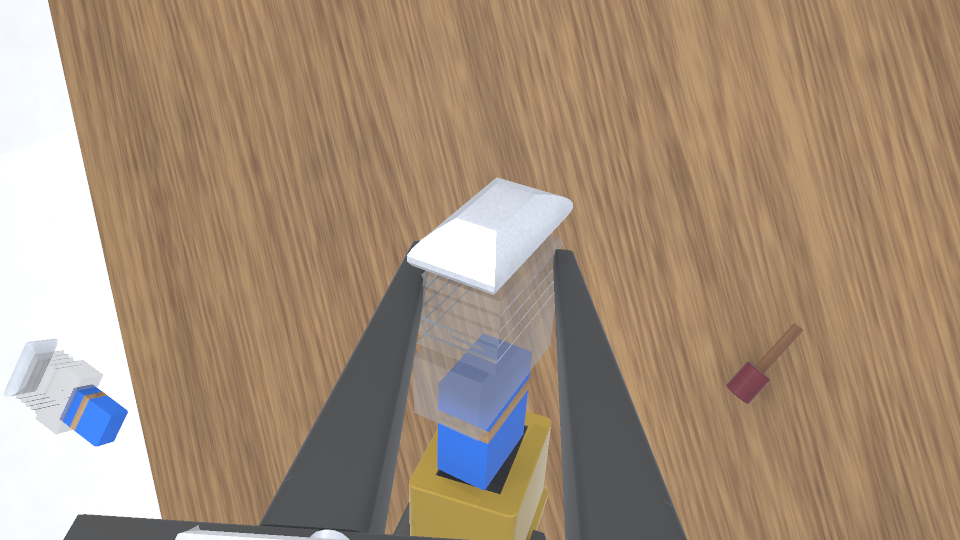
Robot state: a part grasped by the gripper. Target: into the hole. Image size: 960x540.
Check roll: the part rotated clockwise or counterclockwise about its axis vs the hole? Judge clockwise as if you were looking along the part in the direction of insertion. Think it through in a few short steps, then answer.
Across its leading end, its midline runs from [459, 443] to [503, 463]
Matched to the hole, that would run from [457, 446] to [505, 460]
So it's rolled about 10° clockwise
Final answer: clockwise
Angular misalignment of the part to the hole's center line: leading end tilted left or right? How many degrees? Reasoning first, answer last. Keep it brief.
Leading end at [481, 453]
50 mm back along its center line: [491, 295]
If it were straight, that would be at [489, 293]
The difference has a component of 1.4 px right
At about 4.6 px/mm, that's 1.4 / 4.6 = 0.3 mm
Its rear end leans asin(0.3 / 50) = 0° that way
Final answer: 0 deg
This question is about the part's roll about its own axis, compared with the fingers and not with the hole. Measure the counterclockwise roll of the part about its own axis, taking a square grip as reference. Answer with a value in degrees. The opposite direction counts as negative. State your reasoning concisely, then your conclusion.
Across its leading end, its midline runs from [459, 443] to [503, 463]
Square in the fingers, that would run from [456, 451] to [506, 454]
So it's rolled about 26° clockwise
Final answer: -26
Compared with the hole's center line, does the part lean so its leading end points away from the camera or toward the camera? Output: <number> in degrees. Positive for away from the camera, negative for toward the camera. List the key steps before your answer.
If it were straight, the part would be seen about 43° from end-on
It's seen about 42° from end-on
Its rear end leans 43 - 42 = 1° toward the camera, so its leading end points away from the camera
Final answer: 1
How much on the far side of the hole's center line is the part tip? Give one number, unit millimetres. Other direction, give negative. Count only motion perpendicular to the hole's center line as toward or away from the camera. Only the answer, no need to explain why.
-4.1
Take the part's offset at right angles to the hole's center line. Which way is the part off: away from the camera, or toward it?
toward
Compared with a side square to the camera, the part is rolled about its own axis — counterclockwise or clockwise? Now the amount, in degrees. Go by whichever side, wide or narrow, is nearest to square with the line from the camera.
26 deg clockwise
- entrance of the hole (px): [483, 449]
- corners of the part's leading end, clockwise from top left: [478, 419], [521, 437], [484, 490], [439, 469]
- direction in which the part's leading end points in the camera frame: [-0.04, 0.82, 0.57]
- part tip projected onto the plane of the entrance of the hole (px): [480, 461]
